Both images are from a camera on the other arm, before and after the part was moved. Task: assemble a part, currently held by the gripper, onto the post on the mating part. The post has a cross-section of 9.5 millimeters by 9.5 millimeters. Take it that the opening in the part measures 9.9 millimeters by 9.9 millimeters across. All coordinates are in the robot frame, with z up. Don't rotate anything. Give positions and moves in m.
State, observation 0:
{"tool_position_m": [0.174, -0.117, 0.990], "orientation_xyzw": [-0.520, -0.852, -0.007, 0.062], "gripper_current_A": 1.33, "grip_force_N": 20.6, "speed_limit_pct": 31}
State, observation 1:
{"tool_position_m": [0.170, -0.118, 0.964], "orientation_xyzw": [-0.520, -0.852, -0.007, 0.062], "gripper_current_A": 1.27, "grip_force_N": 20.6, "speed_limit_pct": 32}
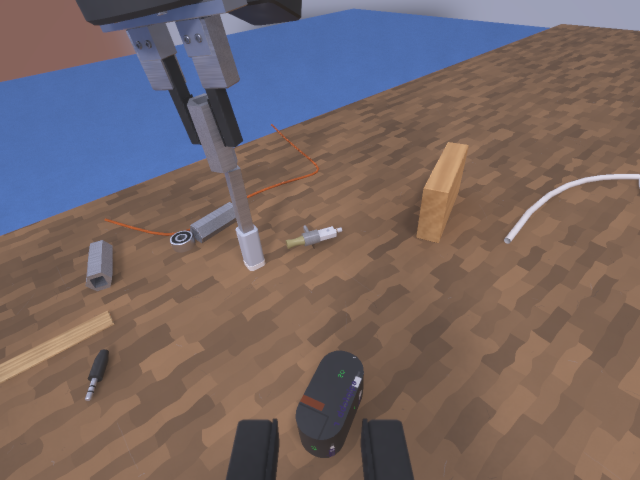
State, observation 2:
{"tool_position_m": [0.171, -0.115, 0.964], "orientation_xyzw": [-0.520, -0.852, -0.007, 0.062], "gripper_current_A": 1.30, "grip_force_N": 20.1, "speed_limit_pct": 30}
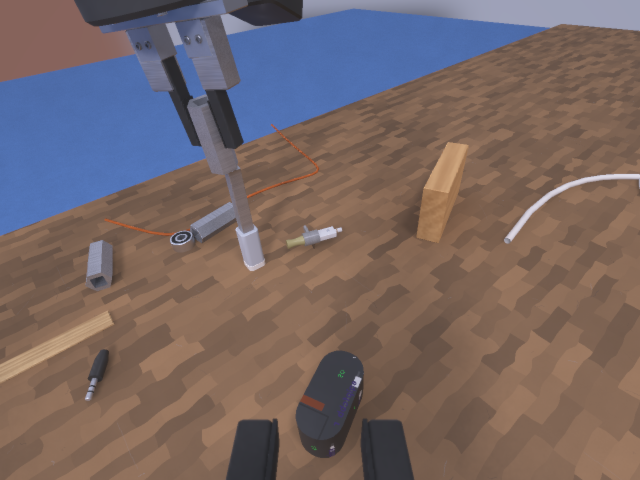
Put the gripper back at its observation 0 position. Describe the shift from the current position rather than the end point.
[0.003, -0.002, 0.026]

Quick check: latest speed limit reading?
30%

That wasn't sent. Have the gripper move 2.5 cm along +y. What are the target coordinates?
[0.171, -0.090, 0.964]
